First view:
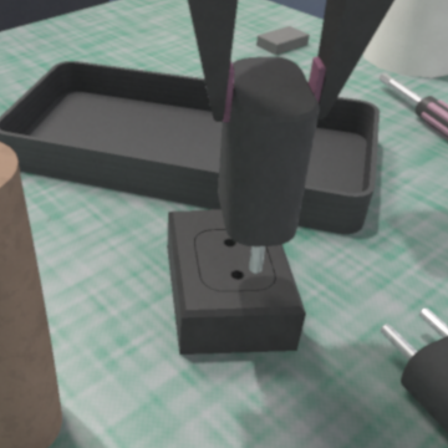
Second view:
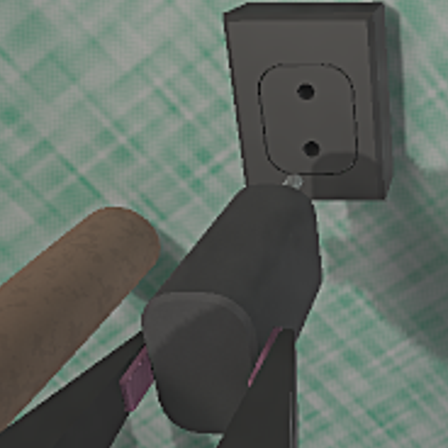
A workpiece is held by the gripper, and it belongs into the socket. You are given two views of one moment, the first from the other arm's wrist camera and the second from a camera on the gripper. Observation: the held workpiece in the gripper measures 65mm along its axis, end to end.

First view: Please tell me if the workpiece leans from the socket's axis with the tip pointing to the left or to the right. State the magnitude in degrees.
1° right
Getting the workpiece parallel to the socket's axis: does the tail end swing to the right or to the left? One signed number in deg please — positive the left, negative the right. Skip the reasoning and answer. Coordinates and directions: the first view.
-1
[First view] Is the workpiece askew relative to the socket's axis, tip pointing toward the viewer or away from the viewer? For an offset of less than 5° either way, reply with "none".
none
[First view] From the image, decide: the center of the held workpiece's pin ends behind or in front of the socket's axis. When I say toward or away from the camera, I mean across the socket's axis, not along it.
In front
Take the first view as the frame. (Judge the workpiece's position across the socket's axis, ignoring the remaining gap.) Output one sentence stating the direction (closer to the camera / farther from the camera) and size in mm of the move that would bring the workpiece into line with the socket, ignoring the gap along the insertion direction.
Move it 19 mm farther from the camera.
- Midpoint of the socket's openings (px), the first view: (233, 258)
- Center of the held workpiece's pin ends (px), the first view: (250, 249)
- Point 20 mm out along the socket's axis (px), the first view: (238, 219)
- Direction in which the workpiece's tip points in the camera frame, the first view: [0.05, 0.75, 0.67]
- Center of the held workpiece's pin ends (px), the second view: (298, 208)
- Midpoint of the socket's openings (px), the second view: (308, 121)
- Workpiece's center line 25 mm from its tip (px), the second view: (270, 257)
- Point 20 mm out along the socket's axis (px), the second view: (291, 144)
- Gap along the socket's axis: 2.2 cm
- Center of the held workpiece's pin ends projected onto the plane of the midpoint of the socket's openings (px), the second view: (317, 178)
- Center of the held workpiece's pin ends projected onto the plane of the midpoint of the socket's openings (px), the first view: (244, 293)
